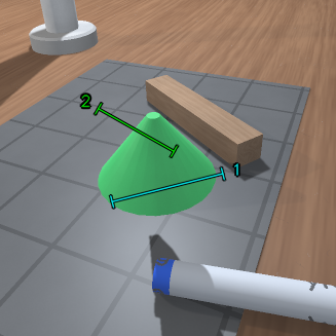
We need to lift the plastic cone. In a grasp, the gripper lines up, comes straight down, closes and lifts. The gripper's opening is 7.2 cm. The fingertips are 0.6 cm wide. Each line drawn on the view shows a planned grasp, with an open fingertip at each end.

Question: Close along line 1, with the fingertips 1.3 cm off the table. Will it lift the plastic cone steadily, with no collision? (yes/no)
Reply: no
